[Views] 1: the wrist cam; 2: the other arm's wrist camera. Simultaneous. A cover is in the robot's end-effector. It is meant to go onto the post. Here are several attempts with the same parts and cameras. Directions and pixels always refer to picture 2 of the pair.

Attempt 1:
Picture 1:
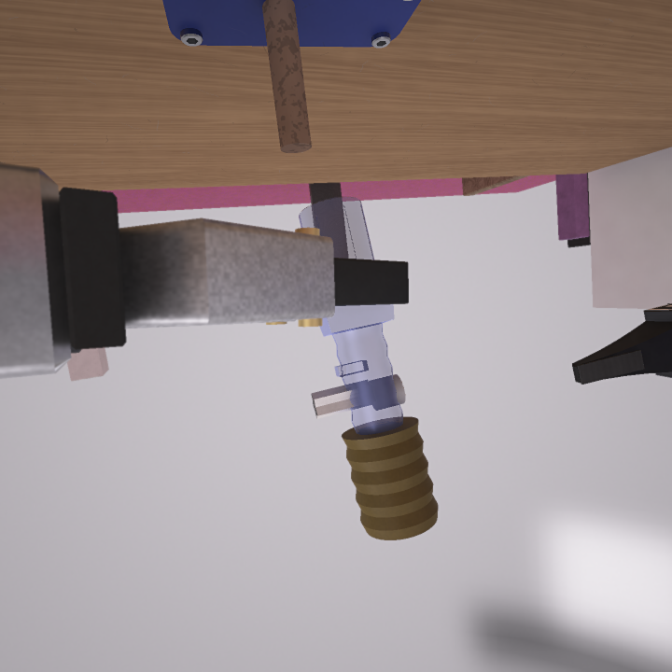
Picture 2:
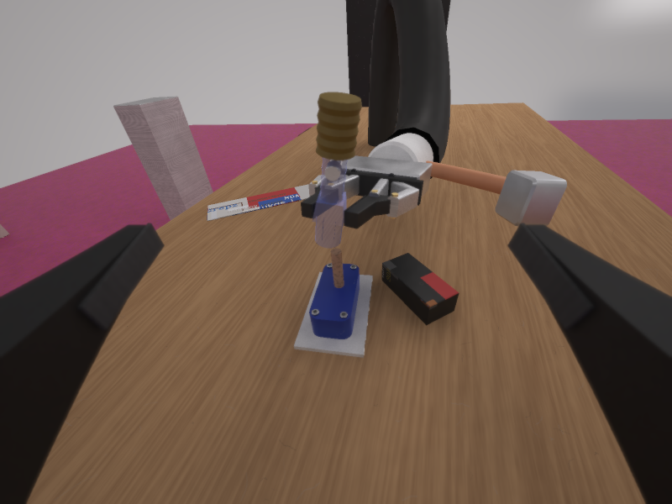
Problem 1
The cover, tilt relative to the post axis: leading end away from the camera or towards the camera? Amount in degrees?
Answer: 6° away
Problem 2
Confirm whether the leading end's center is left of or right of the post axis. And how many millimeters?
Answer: 5.3 mm left
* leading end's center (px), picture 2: (327, 239)
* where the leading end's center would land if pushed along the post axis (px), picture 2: (329, 257)

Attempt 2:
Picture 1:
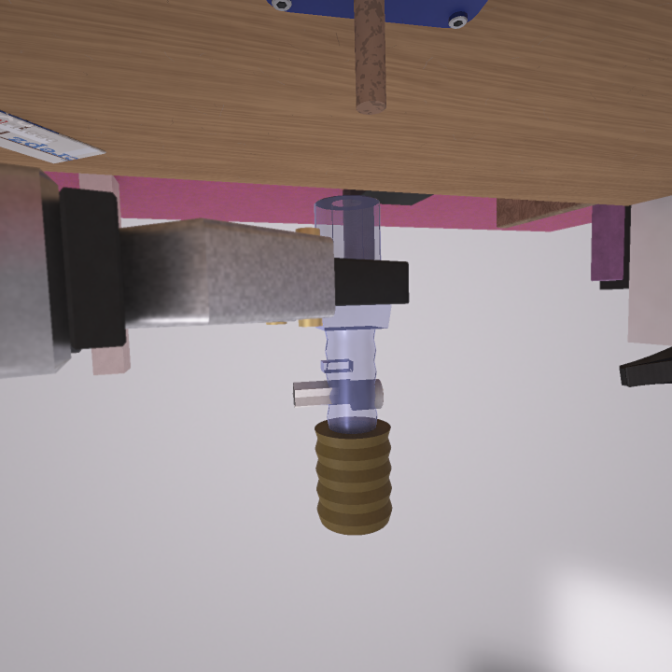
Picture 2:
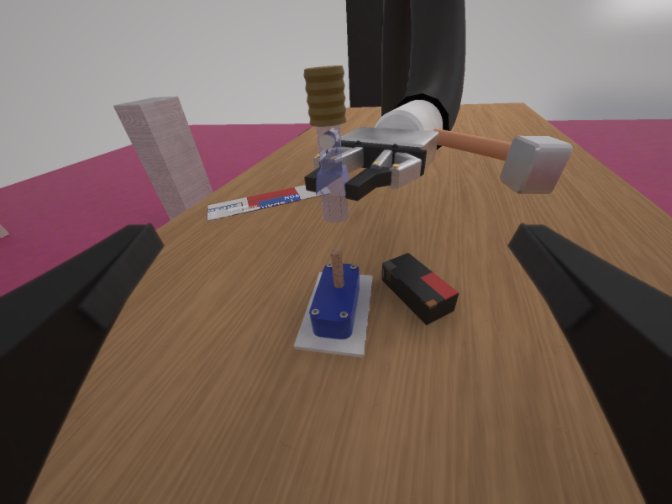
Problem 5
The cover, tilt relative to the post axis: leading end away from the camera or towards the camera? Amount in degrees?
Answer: 0°
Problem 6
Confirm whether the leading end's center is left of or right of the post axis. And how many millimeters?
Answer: 2.2 mm right
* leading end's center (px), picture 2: (335, 216)
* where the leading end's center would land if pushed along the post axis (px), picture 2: (338, 245)

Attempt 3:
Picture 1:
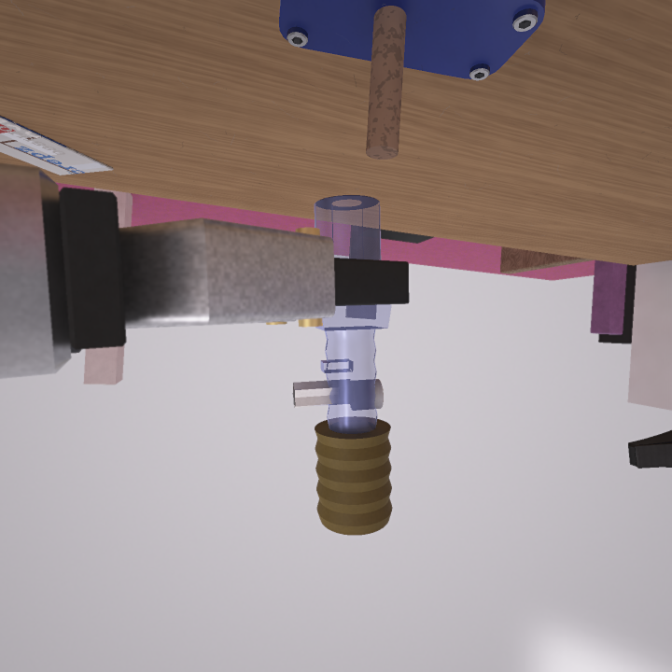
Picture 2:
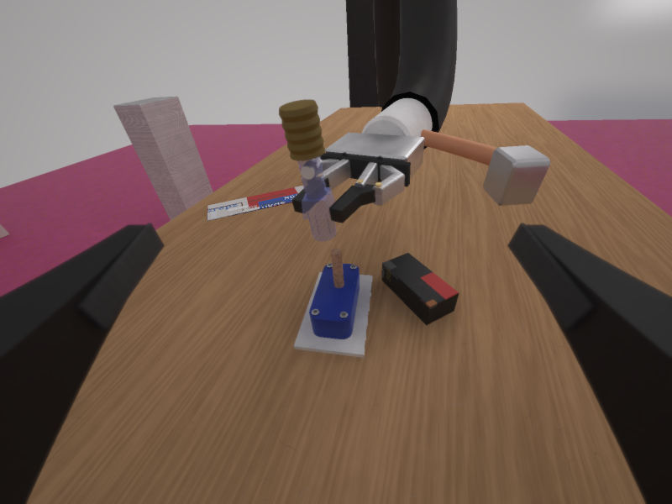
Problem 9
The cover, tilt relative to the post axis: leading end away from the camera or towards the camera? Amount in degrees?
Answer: 5° away
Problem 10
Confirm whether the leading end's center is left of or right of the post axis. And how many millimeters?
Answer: 7.4 mm left
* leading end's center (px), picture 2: (324, 234)
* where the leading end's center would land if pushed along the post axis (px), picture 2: (326, 245)

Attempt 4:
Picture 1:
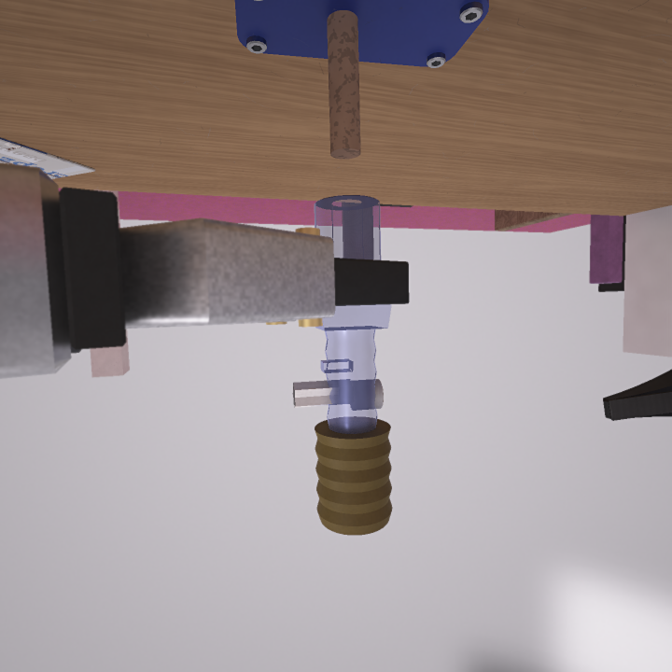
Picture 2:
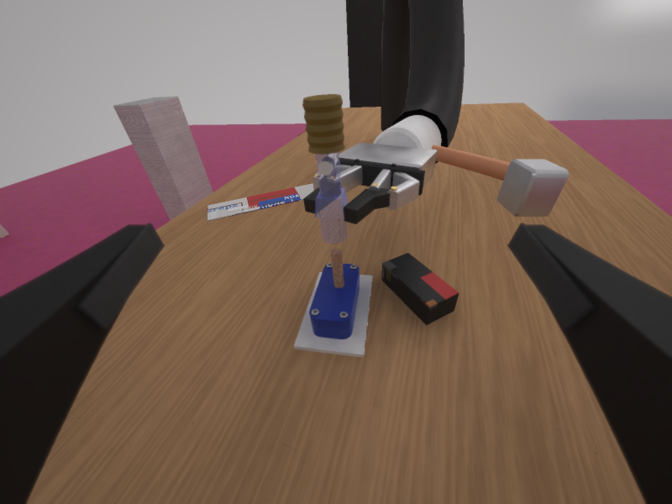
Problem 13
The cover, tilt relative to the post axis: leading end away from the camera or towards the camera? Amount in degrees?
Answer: 0°
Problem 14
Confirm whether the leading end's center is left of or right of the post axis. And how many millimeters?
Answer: 0.0 mm
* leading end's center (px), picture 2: (334, 236)
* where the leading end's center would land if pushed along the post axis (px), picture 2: (336, 251)

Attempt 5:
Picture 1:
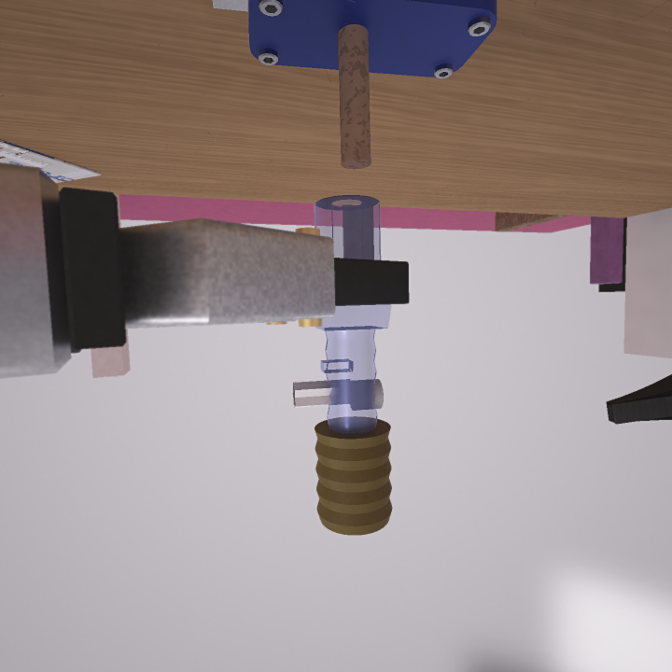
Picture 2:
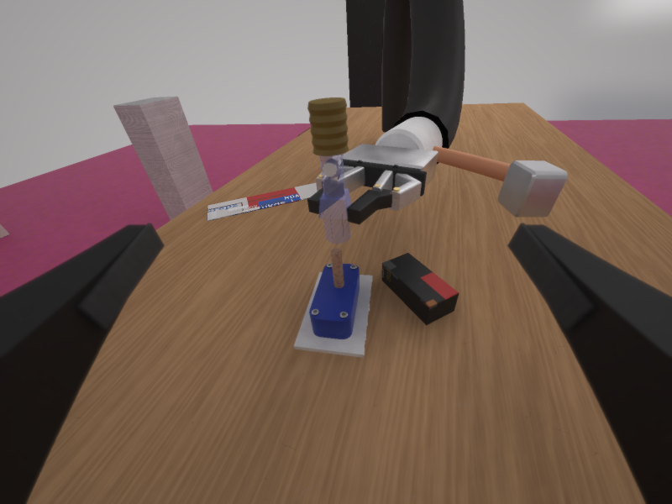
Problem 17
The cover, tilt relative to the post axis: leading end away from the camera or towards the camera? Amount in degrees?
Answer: 0°
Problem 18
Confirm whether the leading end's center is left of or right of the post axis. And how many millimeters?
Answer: 2.5 mm right
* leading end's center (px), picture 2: (338, 237)
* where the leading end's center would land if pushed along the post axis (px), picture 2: (339, 249)
